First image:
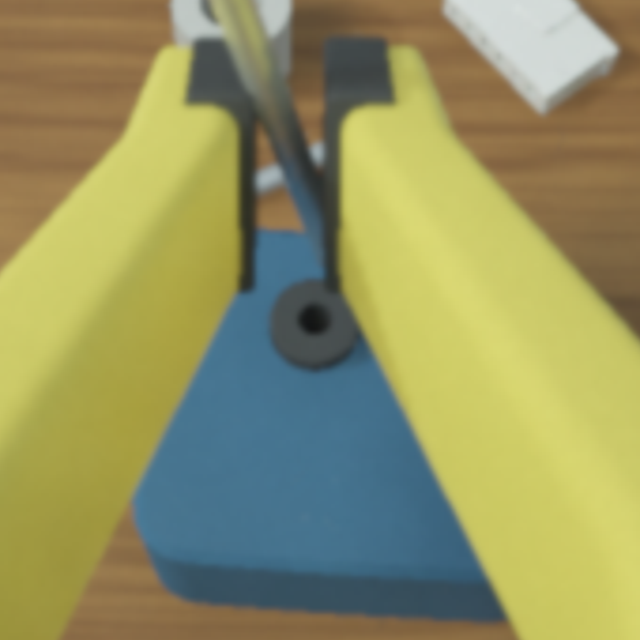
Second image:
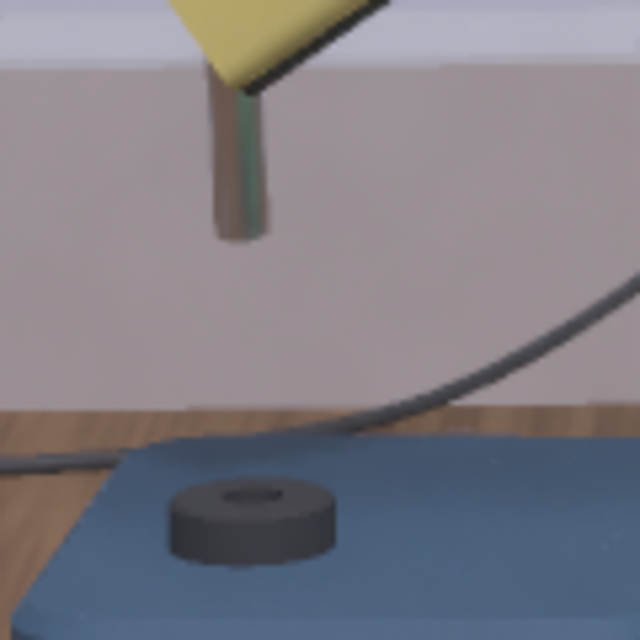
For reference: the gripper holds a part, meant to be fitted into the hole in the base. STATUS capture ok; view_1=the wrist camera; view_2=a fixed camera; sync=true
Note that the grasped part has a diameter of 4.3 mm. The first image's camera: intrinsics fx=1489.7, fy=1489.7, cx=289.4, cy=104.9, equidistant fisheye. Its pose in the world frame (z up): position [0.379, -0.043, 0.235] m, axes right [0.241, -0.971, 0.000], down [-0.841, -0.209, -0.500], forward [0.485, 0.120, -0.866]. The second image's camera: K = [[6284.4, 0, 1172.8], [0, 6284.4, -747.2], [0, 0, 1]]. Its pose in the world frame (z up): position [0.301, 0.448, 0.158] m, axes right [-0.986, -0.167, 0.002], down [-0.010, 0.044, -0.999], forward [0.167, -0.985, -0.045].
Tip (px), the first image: (332, 254)
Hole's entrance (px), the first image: (314, 319)
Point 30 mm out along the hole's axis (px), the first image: (318, 230)
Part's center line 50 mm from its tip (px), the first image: (249, 42)
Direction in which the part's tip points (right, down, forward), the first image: [0.19, 0.52, 0.83]
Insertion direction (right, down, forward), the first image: [0.00, 0.50, 0.87]
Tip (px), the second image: (242, 231)
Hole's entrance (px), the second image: (251, 495)
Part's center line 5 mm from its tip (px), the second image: (239, 172)
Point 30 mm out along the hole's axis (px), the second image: (250, 120)
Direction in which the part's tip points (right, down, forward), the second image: [0.01, 0.97, 0.24]
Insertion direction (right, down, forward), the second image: [0.00, 1.00, 0.04]
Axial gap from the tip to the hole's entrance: 21 mm
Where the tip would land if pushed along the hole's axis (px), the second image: (243, 490)
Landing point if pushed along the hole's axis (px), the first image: (328, 314)
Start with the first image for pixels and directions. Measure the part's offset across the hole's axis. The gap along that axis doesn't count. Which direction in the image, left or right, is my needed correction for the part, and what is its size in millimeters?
Left, 2 mm
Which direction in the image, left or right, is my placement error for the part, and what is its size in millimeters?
Right, 2 mm
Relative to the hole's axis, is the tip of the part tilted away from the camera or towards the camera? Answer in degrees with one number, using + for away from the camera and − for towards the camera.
-1
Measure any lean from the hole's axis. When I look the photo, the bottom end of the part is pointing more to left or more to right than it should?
right
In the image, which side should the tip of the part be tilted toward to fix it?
Left
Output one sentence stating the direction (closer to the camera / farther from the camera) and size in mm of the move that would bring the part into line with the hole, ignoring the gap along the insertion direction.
Move it 1 mm closer to the camera.
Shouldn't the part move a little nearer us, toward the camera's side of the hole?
Yes
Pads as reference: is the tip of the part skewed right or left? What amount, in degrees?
Right, 11°
